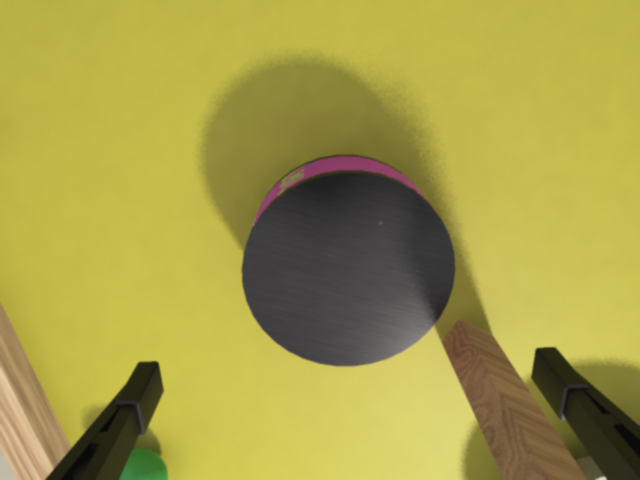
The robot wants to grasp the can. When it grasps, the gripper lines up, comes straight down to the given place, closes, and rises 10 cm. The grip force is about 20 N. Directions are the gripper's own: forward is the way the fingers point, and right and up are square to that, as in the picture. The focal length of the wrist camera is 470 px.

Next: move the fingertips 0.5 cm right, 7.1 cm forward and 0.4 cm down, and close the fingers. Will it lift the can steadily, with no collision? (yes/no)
yes

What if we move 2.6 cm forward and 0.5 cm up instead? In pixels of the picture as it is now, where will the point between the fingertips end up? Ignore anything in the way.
[341, 304]

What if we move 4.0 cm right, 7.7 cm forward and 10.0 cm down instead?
[419, 438]

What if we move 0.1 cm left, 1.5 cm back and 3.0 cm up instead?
[345, 298]

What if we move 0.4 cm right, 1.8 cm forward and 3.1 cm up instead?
[357, 239]
